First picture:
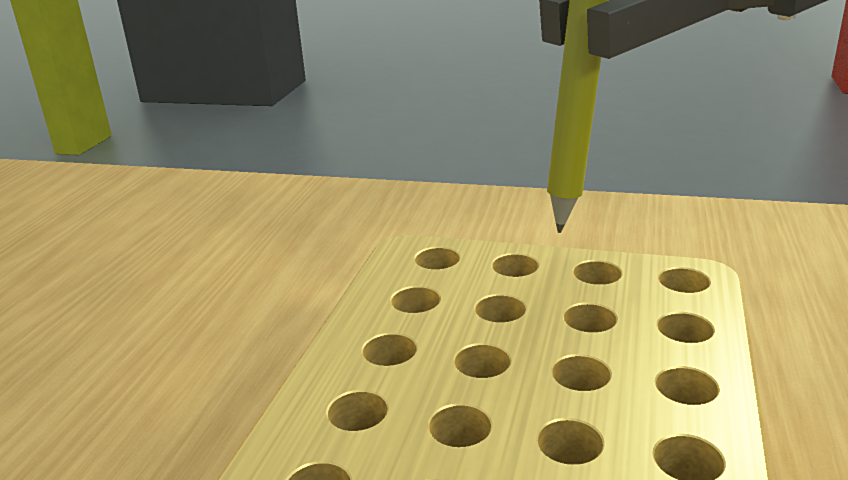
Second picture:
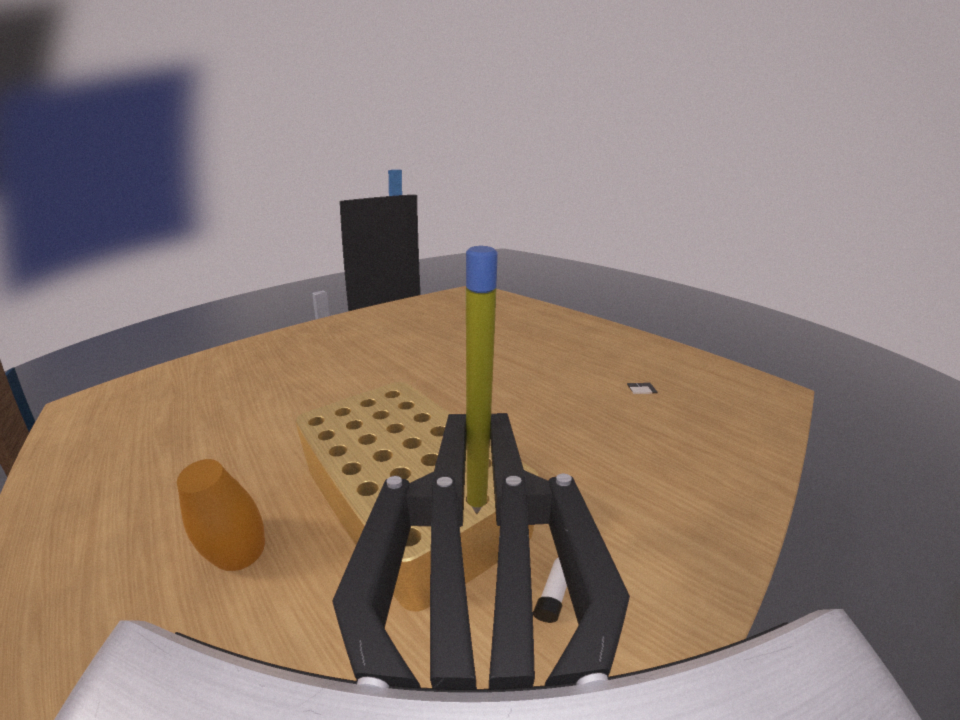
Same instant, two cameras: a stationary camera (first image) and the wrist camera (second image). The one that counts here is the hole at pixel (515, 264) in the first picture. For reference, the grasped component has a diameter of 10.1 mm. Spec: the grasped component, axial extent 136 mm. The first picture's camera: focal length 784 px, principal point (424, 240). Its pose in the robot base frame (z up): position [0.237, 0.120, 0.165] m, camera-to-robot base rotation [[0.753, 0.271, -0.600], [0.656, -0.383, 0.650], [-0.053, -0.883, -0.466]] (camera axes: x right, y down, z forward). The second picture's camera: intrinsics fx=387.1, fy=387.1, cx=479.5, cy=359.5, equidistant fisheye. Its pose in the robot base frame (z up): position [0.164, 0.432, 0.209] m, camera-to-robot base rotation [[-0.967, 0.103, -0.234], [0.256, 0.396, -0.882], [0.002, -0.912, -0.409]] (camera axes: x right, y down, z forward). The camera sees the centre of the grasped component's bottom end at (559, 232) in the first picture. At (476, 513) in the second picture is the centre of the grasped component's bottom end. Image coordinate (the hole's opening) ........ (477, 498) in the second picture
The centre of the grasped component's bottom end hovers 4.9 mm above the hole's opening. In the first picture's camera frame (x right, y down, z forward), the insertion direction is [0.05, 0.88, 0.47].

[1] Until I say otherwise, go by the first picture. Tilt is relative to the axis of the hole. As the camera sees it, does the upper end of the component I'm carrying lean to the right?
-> Yes
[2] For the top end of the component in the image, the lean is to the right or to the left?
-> right
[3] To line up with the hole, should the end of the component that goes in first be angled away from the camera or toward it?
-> away
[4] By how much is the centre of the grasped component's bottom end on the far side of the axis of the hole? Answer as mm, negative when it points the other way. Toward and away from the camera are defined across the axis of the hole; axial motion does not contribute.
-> 11
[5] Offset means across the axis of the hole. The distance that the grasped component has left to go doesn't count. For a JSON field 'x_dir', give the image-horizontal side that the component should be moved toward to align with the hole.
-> left
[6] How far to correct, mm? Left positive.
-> 12 mm
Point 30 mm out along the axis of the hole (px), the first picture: (515, 166)
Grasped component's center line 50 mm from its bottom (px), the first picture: (581, 59)
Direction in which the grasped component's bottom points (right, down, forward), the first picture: [-0.05, 0.92, 0.38]
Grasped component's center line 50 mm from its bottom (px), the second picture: (478, 447)
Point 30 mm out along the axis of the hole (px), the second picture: (477, 457)
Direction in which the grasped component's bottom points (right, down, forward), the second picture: [-0.02, 0.85, 0.53]
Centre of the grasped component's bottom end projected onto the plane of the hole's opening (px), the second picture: (476, 519)
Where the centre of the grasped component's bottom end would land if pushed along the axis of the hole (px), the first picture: (558, 247)
